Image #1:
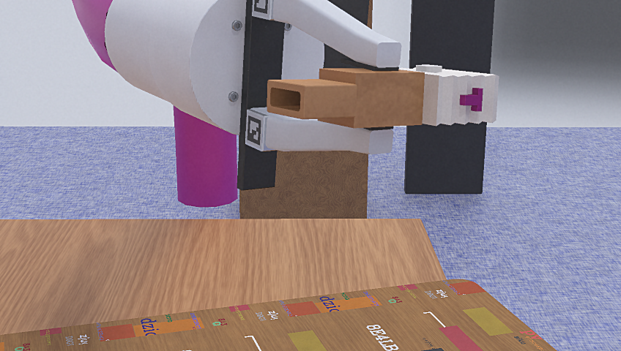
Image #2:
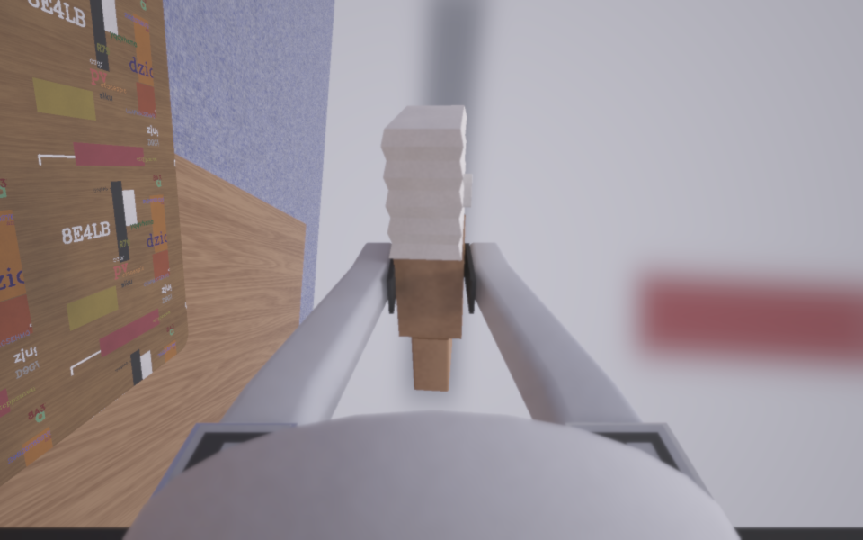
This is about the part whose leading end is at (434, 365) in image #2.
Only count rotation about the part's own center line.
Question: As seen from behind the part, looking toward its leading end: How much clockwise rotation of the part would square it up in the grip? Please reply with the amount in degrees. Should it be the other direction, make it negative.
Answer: -5
